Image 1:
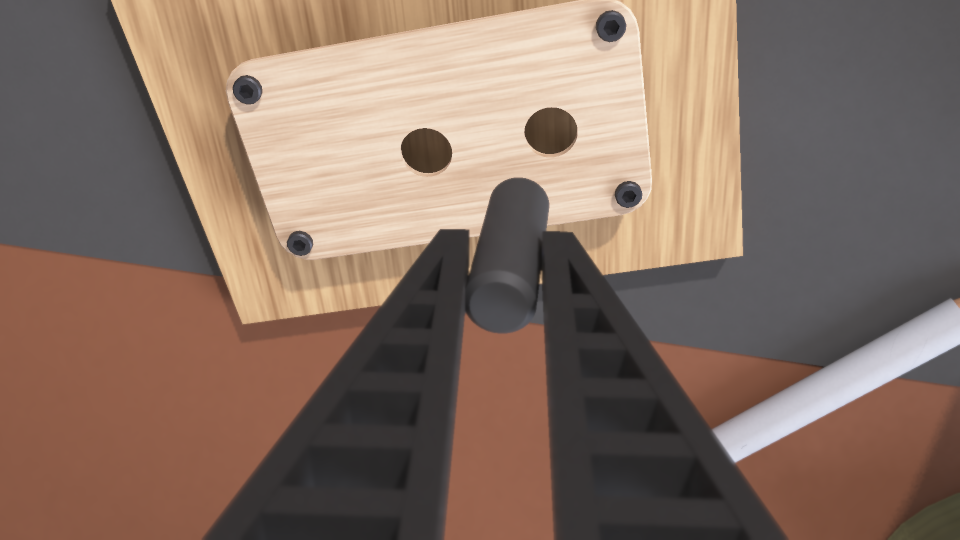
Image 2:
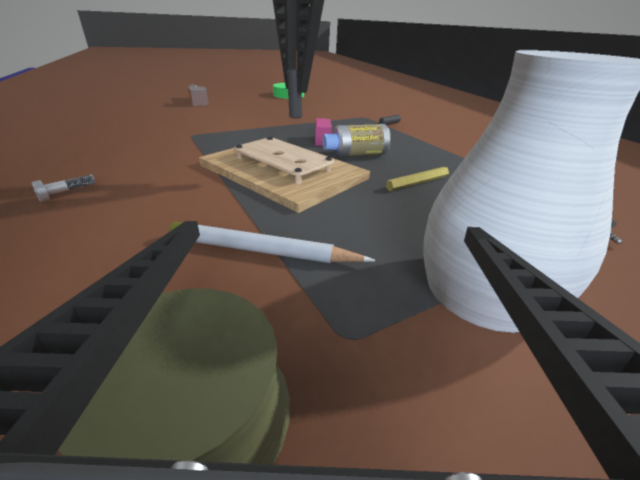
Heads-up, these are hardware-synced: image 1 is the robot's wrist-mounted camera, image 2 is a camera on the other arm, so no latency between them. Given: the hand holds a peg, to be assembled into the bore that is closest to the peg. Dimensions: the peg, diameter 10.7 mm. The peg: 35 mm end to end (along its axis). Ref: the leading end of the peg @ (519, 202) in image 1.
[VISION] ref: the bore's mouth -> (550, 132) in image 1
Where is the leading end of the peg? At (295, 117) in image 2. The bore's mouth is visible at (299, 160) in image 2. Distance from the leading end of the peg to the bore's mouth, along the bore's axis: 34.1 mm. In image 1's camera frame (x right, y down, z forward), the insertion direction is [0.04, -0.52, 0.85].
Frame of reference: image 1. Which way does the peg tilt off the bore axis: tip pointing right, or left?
right

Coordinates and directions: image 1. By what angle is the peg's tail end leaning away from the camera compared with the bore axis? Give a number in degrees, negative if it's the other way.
-1

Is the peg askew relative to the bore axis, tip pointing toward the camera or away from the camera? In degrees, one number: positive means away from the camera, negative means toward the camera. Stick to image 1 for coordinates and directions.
1

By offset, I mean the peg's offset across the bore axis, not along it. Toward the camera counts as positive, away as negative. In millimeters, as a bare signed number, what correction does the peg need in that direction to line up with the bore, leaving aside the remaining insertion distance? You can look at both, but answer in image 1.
-1.0

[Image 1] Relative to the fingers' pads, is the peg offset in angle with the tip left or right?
right
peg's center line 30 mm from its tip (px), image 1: (502, 289)
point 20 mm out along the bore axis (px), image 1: (554, 171)
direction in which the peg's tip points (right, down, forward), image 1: [0.13, -0.50, 0.86]
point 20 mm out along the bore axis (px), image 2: (300, 137)
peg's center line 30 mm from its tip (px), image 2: (294, 76)
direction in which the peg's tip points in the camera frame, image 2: [0.00, 0.88, 0.48]
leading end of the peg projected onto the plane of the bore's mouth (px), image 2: (295, 158)
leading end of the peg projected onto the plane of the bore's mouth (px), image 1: (519, 130)
